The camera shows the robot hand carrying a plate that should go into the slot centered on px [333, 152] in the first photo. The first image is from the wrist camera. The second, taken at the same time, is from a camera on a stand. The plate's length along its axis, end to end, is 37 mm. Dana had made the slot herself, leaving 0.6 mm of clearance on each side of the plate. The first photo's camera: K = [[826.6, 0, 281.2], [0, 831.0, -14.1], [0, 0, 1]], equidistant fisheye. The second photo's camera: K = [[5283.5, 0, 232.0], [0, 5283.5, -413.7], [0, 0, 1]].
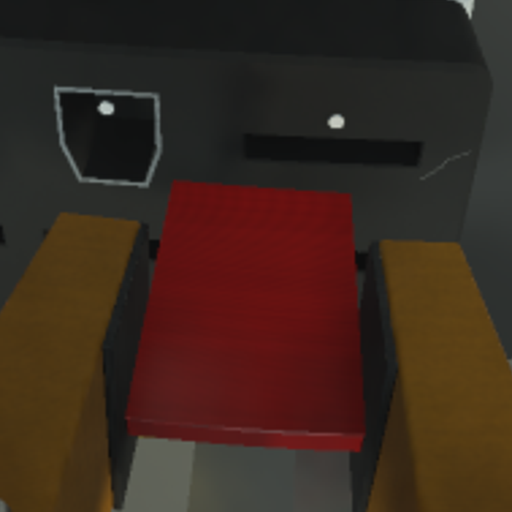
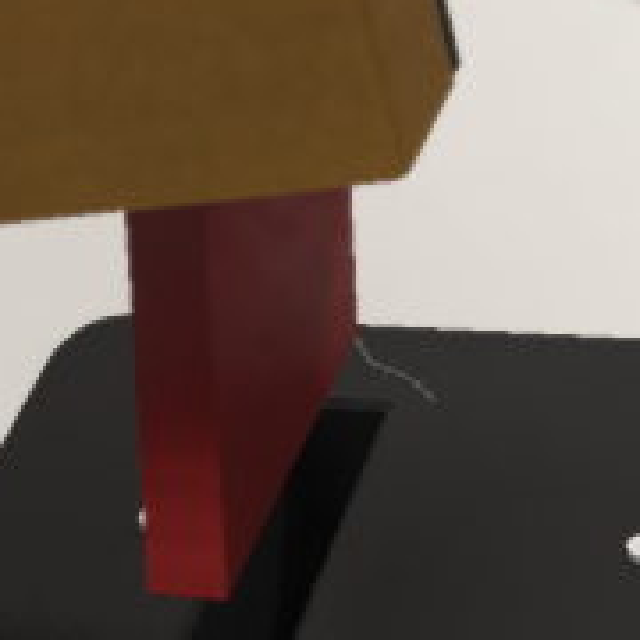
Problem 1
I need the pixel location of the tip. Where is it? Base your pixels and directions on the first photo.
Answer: (261, 195)

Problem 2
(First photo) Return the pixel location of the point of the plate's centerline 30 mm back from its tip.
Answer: (248, 380)

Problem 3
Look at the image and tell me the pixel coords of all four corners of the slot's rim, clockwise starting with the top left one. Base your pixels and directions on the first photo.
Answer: (245, 135), (421, 143), (417, 167), (245, 160)

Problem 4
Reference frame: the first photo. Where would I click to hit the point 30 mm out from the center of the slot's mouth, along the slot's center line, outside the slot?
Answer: (339, 316)

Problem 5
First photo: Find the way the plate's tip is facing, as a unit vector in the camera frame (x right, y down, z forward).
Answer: [0.02, -0.43, 0.90]

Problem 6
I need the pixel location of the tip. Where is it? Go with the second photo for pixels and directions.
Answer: (258, 461)

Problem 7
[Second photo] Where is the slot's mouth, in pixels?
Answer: (283, 531)

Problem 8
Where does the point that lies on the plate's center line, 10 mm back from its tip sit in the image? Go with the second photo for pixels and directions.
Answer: (246, 234)

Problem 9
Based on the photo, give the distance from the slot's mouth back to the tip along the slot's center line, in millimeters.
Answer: 8.3 mm

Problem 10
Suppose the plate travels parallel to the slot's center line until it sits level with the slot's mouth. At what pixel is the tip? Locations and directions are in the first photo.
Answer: (264, 157)

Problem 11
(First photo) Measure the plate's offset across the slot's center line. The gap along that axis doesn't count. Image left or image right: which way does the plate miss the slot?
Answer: Image left

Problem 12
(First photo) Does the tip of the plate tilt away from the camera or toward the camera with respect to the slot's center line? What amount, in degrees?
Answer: 0°

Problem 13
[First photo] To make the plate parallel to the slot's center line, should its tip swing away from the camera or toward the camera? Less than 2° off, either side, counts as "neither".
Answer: neither

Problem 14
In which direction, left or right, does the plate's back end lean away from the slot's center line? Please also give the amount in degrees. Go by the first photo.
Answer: 0°

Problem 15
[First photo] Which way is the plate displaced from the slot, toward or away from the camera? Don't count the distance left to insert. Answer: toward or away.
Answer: away

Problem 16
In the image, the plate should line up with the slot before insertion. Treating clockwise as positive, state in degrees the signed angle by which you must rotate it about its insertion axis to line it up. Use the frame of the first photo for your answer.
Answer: -2°
